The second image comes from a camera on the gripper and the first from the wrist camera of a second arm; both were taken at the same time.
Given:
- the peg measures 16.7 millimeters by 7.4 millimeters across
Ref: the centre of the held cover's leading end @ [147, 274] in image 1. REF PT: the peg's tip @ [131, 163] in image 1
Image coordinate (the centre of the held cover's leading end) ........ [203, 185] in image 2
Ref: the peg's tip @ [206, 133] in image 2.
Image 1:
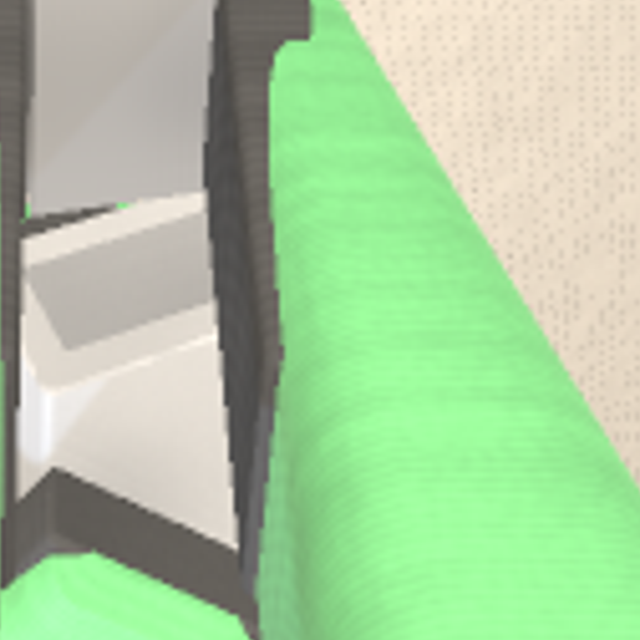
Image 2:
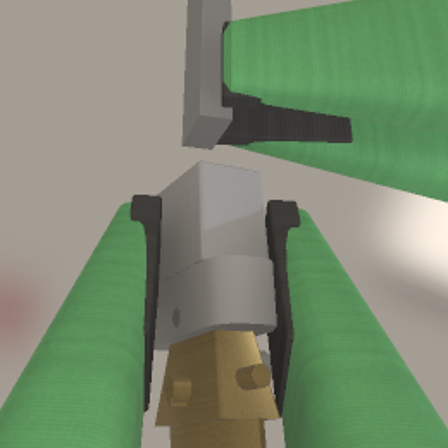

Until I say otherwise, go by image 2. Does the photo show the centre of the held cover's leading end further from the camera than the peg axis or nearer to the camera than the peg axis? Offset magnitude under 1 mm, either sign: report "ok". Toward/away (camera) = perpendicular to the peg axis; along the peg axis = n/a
Further
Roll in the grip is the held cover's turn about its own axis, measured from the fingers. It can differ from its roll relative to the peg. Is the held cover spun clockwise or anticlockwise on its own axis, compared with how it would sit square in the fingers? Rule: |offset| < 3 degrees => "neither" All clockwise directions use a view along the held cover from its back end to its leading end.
Clockwise
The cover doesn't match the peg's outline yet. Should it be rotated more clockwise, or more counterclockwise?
It should be rotated more counterclockwise.
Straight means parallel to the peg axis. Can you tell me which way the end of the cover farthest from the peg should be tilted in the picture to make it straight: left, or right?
Left
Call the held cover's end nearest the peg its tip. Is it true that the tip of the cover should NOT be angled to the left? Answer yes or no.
yes
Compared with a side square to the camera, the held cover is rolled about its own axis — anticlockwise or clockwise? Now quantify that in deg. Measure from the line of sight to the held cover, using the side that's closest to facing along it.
Clockwise, 28.4 degrees
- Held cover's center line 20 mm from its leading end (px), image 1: [137, 462]
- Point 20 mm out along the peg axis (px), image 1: [121, 352]
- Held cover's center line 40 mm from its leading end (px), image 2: [212, 400]
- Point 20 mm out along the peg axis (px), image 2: [204, 221]
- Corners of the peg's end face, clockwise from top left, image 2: [199, 114], [232, 119], [212, 149], [181, 146]
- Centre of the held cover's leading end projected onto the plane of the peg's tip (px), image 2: [204, 136]
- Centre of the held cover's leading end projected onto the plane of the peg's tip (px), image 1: [154, 161]
